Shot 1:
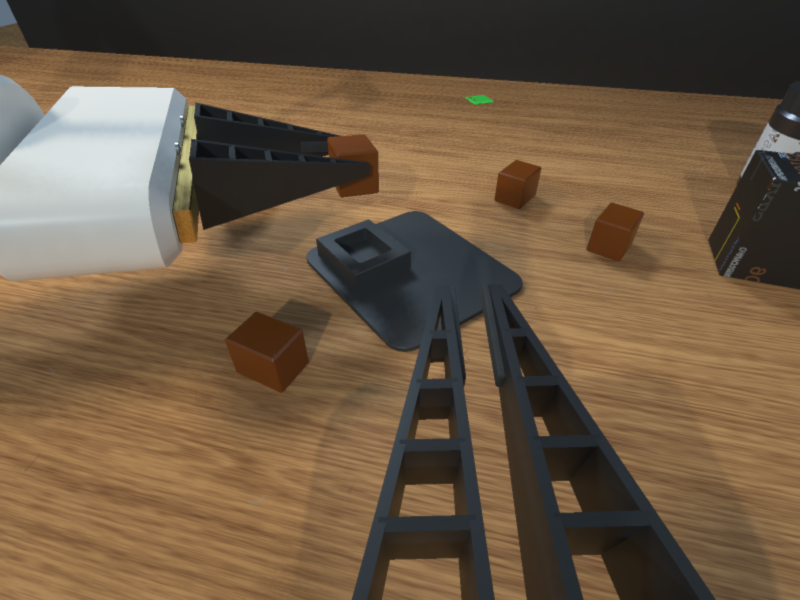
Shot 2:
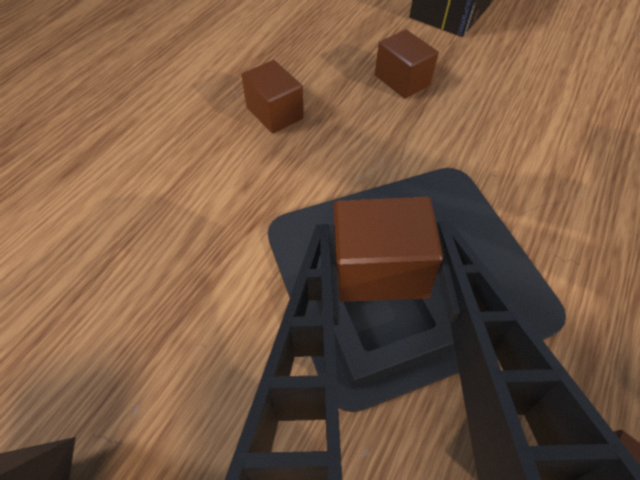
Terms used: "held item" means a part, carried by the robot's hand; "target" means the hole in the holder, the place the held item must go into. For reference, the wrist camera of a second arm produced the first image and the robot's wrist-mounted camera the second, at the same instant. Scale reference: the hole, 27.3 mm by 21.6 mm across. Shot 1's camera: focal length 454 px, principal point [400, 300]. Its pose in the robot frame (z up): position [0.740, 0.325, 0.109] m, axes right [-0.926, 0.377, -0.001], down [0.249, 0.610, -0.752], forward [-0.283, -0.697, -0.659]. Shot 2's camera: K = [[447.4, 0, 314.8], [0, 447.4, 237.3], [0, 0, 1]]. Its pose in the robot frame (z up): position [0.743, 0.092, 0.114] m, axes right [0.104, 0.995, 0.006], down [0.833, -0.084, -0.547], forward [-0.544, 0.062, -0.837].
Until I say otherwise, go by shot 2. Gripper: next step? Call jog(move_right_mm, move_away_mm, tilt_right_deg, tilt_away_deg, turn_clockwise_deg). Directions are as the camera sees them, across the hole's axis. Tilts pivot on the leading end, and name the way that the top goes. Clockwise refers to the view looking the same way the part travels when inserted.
jog(6.3, 3.4, 4, -1, -19)
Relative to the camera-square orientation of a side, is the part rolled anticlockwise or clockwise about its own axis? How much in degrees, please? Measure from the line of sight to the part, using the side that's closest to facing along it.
Anticlockwise, 12.0°
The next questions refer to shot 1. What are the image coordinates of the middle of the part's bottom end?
[354, 185]
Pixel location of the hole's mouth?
[362, 244]
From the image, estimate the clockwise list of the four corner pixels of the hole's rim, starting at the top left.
[332, 239], [365, 227], [393, 249], [359, 263]
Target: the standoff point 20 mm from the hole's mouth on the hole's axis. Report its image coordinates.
[360, 212]
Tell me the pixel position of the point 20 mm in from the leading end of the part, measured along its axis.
[352, 146]
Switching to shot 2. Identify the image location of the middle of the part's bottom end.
[380, 270]
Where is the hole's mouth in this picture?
[388, 311]
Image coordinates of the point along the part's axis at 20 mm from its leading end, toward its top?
[385, 230]
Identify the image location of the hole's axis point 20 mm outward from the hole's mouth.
[397, 286]
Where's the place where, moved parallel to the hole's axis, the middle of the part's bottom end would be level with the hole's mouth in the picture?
[368, 314]
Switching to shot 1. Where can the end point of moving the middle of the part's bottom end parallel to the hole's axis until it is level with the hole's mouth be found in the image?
[358, 237]
